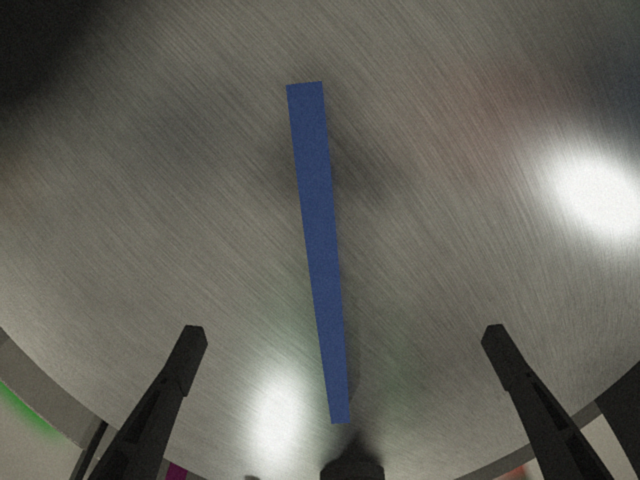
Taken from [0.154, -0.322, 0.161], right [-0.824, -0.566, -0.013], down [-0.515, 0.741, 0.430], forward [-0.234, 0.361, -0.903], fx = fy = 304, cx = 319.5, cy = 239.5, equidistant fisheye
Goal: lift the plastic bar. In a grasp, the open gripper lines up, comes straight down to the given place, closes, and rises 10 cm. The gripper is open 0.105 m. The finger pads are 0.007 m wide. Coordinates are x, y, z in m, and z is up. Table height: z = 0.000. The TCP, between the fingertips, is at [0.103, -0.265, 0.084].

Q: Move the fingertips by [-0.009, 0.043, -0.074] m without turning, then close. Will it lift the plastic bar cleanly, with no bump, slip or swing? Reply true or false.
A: true

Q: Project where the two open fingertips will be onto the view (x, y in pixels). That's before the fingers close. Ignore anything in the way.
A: [229, 300] and [393, 303]

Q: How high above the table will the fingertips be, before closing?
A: 0.010 m

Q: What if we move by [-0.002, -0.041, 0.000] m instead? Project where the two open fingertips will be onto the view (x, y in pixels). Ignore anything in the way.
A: [261, 258] and [558, 257]

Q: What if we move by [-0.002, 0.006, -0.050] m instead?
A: [236, 277] and [439, 279]
